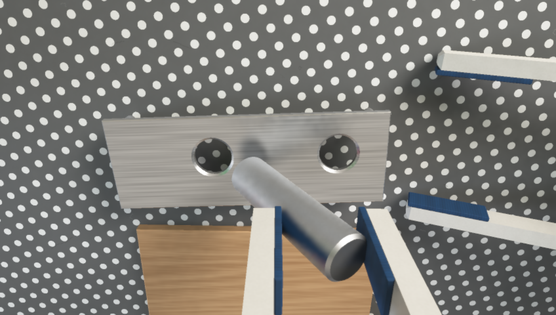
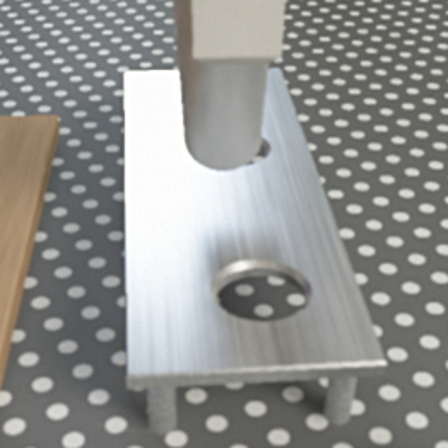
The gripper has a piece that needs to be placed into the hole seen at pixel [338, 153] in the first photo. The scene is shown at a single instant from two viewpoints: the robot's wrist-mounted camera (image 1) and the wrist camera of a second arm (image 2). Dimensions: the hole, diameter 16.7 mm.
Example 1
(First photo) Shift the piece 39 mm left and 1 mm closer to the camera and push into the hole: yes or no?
No. That move goes the wrong way. Swing the piece's rear end 31° left and 6° closer to the camera, pivoting on its leading end. Shift the piece 39 mm right and 1 mm closer to the camera. Then push it straight in.

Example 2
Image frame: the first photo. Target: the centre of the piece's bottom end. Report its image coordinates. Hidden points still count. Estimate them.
(248, 174)

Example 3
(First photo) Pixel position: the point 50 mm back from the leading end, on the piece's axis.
(322, 236)

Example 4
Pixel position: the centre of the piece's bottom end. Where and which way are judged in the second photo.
(222, 139)

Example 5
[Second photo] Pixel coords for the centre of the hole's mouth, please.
(260, 289)

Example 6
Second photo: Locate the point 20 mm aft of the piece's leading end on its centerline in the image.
(222, 81)

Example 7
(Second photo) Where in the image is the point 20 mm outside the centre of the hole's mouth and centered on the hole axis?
(266, 193)

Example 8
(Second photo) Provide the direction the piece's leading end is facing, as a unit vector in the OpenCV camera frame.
[0.01, 0.28, 0.96]

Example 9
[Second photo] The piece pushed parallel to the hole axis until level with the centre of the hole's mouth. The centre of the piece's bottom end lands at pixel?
(221, 183)

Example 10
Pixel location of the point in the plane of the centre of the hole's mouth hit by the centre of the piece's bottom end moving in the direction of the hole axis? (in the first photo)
(250, 164)
